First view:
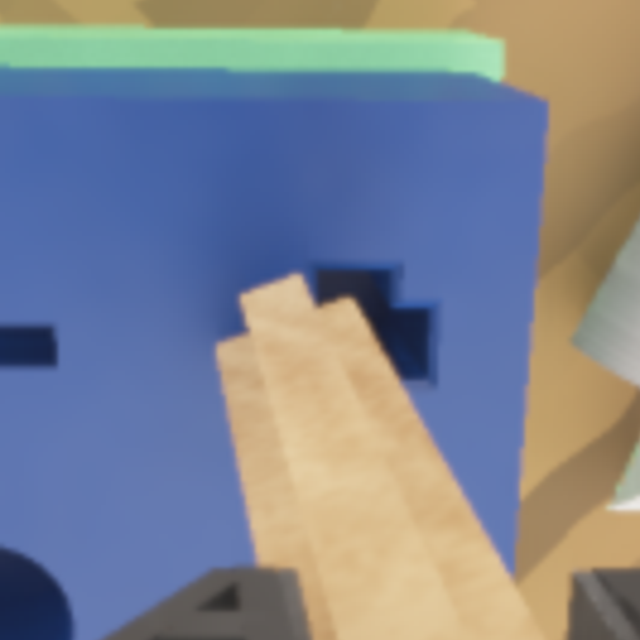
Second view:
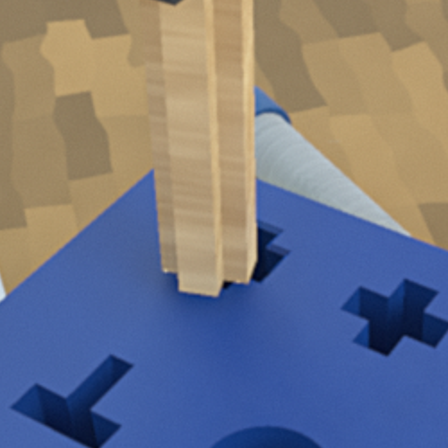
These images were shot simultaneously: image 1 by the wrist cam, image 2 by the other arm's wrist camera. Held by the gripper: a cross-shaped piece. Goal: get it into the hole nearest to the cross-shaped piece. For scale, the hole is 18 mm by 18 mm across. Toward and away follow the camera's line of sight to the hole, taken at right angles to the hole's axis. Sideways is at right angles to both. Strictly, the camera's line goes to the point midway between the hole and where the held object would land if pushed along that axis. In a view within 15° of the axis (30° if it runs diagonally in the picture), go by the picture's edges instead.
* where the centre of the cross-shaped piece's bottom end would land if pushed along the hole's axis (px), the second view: (209, 270)
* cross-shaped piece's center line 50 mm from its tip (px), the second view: (198, 31)
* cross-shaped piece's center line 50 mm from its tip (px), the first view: (381, 588)
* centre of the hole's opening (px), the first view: (352, 346)
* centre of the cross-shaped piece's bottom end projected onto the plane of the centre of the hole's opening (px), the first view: (291, 344)
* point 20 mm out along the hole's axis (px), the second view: (226, 164)
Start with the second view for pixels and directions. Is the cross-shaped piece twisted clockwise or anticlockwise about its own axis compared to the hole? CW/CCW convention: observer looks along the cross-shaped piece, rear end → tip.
anticlockwise
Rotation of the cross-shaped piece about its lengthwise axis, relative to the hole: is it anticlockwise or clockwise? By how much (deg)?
anticlockwise, 21°
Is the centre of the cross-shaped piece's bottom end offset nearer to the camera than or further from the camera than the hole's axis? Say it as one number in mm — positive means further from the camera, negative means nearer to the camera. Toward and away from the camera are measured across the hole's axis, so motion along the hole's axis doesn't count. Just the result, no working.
-5
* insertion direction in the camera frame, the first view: [-0.04, -0.21, 0.98]
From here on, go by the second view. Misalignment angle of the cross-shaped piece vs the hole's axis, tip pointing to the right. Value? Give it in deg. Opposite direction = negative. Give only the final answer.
-2
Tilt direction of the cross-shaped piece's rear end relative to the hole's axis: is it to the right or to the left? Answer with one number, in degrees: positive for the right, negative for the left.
+2
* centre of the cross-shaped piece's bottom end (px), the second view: (209, 268)
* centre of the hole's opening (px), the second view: (232, 249)
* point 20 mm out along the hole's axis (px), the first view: (386, 414)
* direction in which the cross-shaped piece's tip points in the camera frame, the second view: [-0.03, 0.72, 0.69]
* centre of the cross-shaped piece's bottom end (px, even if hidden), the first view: (291, 345)
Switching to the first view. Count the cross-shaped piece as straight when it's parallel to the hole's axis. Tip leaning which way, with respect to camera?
Toward the camera.
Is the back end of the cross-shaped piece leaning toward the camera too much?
No
